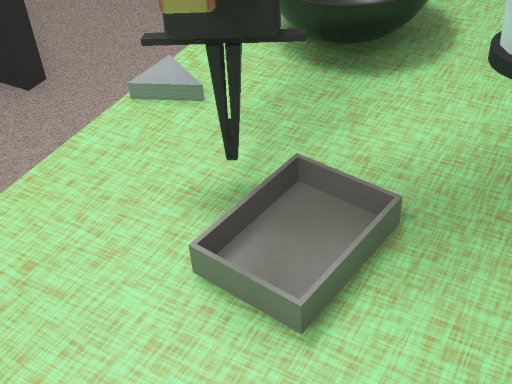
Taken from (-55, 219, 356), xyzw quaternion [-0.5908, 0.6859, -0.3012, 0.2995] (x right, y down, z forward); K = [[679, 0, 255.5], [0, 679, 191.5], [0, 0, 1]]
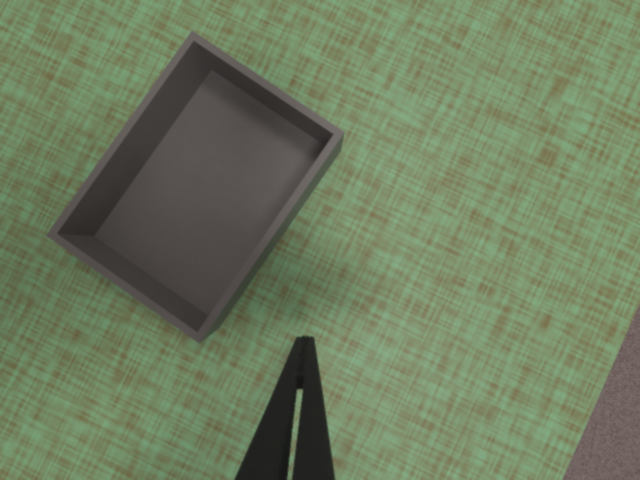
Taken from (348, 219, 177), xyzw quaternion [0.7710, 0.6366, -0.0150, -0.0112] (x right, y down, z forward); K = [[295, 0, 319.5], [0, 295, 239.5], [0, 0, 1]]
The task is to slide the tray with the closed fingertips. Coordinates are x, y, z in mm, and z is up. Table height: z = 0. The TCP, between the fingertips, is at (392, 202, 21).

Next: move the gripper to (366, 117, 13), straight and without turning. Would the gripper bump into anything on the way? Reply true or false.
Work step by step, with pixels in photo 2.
Path of the gripper's tip: (305, 341) to (146, 317)
Height above the table: 21 mm to 13 mm
After 44 mm, a finger hits the tray at (206, 332).
Answer: true

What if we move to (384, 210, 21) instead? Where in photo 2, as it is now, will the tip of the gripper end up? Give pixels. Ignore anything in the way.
(318, 322)

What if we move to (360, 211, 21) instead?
(312, 277)

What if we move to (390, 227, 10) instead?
(350, 323)

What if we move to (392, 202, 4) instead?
(307, 332)

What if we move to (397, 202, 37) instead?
(305, 361)

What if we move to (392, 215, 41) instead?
(331, 348)

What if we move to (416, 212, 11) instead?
(333, 375)
